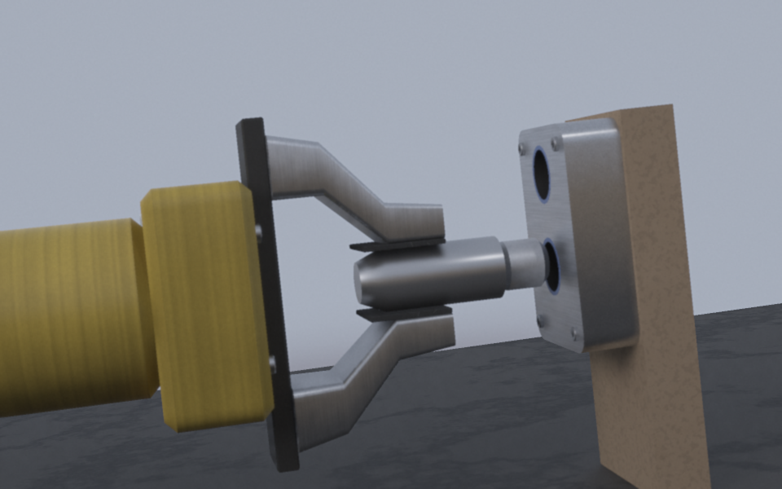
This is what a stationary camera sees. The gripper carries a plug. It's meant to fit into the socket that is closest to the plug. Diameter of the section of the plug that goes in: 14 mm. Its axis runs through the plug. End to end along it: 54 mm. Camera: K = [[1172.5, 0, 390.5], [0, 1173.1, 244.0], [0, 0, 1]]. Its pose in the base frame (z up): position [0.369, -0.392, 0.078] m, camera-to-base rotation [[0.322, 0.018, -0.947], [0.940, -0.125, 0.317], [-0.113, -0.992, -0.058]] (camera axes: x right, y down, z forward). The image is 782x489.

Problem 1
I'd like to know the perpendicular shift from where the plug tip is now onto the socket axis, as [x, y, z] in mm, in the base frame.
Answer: [0.4, -0.1, -1.7]
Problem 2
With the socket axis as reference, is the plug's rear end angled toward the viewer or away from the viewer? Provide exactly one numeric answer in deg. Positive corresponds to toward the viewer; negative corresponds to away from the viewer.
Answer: 2.1
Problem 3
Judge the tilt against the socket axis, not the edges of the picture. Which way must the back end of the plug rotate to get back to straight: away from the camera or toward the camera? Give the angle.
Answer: Away from the camera, 2.1°
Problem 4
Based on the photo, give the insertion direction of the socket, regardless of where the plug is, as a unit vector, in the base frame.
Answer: [0.16, 0.99, 0.00]
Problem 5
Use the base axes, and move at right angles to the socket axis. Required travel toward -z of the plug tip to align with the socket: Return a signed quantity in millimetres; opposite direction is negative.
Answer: 1.7
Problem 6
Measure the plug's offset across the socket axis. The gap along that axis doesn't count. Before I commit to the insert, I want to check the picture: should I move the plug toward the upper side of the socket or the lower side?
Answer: Move it toward the lower side in the picture.
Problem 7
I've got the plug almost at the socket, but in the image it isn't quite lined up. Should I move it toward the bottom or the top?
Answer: bottom
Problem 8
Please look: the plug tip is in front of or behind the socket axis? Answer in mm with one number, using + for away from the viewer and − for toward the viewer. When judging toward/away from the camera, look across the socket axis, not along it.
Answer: 0.3
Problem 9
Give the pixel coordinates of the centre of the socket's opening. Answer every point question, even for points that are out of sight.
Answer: (551, 266)
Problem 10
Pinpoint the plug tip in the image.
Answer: (543, 261)
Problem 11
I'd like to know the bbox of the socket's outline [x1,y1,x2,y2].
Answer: [543, 241, 559, 291]
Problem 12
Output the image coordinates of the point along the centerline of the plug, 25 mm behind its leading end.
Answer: (458, 271)
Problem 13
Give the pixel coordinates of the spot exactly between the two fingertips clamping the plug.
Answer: (439, 273)
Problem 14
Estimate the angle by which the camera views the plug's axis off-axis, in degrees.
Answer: 71.5
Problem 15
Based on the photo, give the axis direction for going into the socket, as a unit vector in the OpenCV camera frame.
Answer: [0.98, -0.12, 0.16]
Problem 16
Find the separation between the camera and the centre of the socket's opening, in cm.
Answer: 33.6 cm
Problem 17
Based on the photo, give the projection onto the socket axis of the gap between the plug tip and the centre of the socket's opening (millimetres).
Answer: 1.9
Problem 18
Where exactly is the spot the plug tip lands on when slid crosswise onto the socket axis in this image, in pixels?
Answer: (544, 267)
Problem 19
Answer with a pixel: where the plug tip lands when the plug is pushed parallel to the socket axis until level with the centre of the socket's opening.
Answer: (550, 260)
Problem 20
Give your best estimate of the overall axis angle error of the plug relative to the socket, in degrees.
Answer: 2.2
